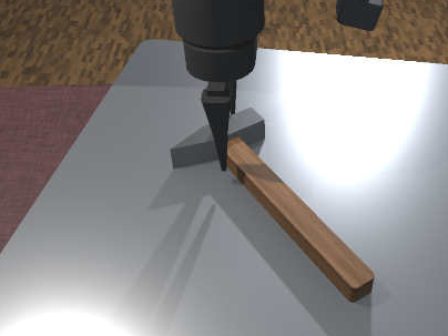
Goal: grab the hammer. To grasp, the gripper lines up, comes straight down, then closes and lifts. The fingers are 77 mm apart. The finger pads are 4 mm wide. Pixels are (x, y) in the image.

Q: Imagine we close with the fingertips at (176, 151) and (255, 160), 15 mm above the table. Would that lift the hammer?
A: No.
